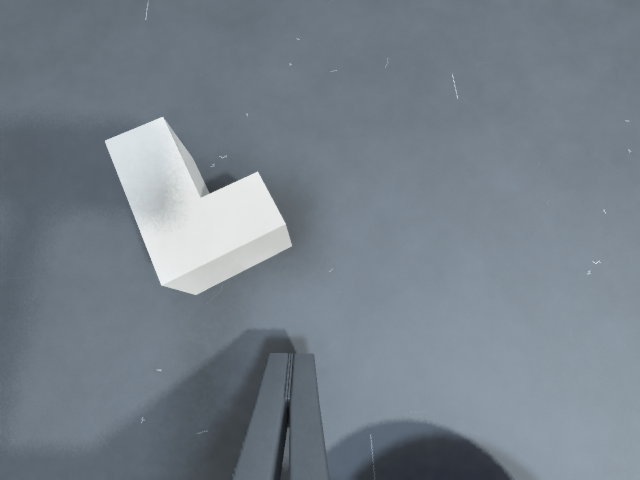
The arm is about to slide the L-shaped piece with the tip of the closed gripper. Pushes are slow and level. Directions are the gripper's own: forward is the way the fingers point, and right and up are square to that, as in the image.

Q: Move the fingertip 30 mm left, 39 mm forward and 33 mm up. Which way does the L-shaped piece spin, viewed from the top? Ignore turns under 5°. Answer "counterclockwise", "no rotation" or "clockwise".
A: no rotation
